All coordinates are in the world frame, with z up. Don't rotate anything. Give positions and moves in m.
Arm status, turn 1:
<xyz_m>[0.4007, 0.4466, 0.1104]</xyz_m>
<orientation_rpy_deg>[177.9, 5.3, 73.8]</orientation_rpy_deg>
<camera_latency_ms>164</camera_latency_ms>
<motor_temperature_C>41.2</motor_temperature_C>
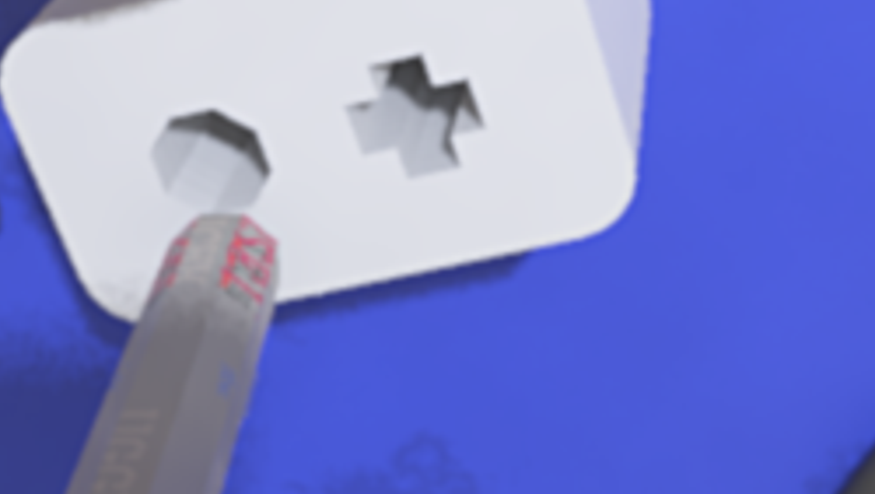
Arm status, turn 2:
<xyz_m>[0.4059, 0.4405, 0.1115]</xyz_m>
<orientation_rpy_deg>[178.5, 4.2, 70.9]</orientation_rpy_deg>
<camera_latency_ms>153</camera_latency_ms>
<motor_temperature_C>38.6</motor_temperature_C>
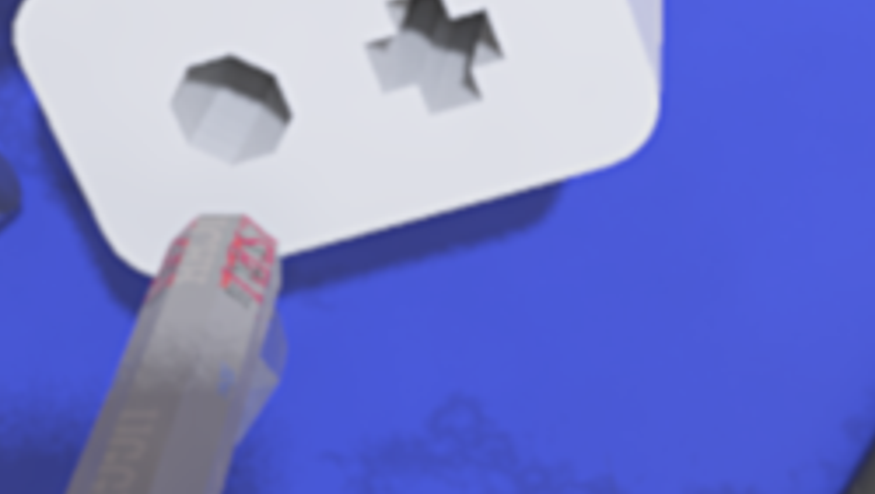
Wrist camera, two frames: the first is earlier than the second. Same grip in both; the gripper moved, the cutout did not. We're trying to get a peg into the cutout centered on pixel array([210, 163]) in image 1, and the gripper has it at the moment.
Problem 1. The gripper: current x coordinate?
0.4059 m

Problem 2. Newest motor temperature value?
38.6 C
